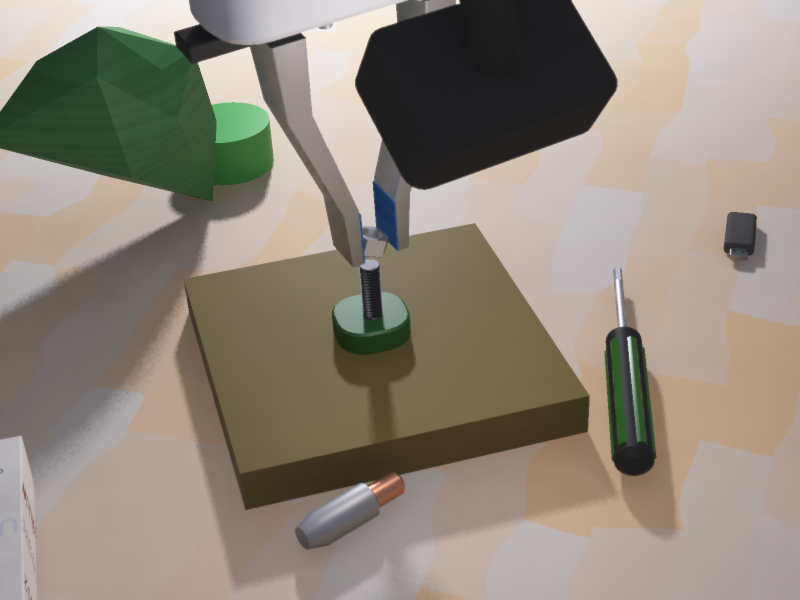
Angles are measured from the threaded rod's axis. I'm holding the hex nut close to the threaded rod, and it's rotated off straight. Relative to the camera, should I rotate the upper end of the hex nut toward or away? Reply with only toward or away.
toward
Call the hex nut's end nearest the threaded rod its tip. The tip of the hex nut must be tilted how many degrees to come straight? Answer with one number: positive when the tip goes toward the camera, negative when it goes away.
-9°
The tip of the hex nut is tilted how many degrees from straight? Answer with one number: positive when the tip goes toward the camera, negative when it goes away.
+9°
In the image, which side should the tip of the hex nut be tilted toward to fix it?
Right
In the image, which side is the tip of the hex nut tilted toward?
Left
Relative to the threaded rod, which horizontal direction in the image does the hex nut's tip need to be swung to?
Right
